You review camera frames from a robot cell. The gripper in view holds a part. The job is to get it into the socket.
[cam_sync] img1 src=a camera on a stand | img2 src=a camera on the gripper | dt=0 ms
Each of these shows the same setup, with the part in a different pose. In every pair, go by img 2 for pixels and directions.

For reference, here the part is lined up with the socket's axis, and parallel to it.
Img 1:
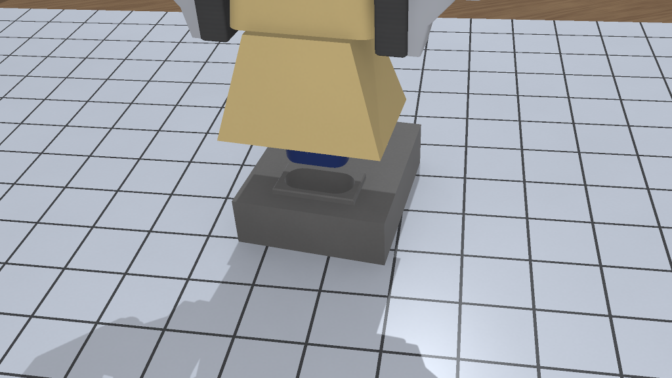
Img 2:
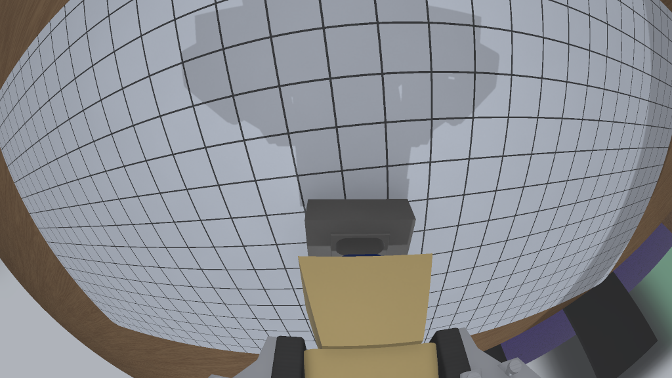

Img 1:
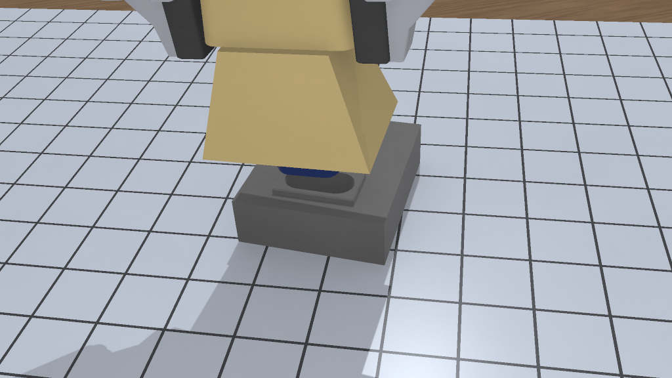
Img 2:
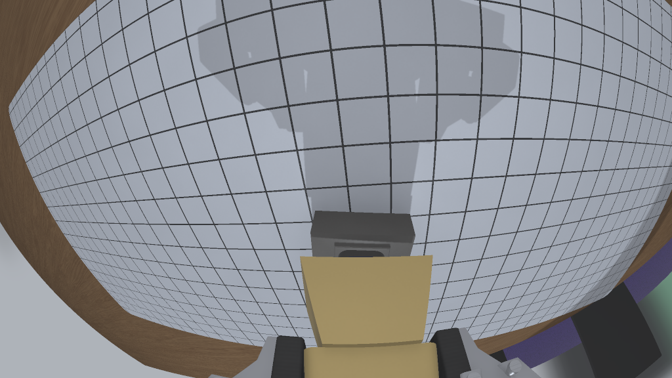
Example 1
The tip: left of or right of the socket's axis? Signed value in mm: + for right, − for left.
0.4
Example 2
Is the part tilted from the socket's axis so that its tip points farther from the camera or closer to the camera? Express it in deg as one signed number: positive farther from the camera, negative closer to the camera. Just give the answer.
3.7
